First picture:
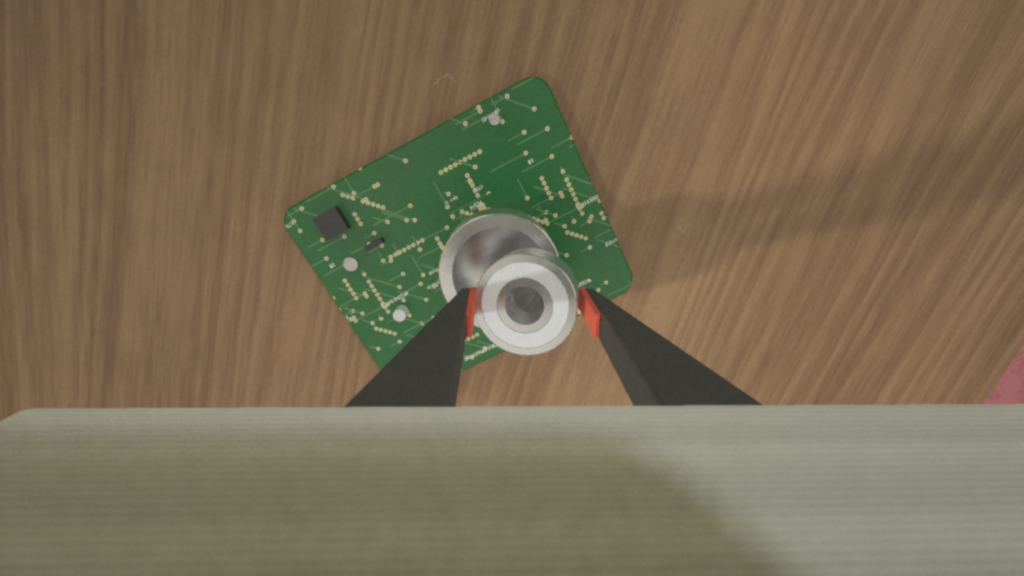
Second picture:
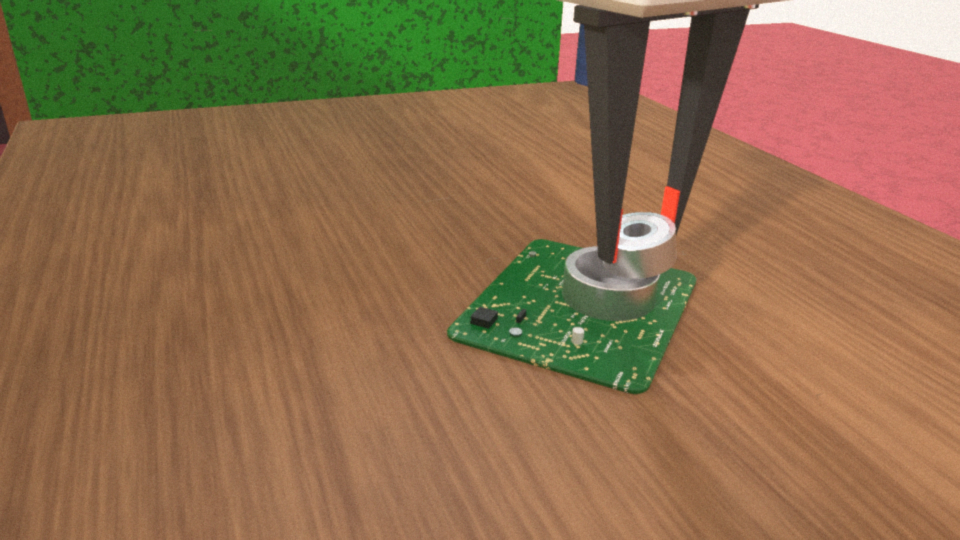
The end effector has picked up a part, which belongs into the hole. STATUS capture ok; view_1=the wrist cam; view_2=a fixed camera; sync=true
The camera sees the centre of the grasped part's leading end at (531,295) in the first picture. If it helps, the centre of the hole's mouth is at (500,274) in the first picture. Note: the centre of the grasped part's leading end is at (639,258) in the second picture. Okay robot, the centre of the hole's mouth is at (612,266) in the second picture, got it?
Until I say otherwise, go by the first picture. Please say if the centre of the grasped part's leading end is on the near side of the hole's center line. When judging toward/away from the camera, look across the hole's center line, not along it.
no
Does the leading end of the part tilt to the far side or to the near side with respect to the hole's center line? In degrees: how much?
far side, 6.7°
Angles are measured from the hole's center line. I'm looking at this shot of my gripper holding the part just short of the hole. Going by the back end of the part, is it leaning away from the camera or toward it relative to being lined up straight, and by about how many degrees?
Toward the camera, 6.7°
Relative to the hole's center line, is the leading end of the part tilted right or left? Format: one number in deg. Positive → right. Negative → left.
11.5
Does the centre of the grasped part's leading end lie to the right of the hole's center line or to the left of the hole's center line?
right
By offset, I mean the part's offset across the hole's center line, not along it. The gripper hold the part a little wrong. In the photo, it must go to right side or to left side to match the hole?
Left side
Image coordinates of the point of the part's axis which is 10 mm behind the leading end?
(526,302)
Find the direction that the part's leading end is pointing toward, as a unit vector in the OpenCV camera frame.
[0.18, -0.21, 0.96]
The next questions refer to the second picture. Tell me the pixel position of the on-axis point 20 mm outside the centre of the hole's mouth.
(617,227)
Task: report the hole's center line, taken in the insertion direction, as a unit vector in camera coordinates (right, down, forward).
[-0.03, 0.88, 0.48]
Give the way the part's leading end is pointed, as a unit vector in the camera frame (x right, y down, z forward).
[0.19, 0.83, 0.52]
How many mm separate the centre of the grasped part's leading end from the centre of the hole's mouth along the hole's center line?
3.9 mm
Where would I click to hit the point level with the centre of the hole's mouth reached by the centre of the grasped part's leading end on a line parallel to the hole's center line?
(638,265)
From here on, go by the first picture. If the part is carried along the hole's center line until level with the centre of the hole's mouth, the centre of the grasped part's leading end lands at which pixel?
(530,291)
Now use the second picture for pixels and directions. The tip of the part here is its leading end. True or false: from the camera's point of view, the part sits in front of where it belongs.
False
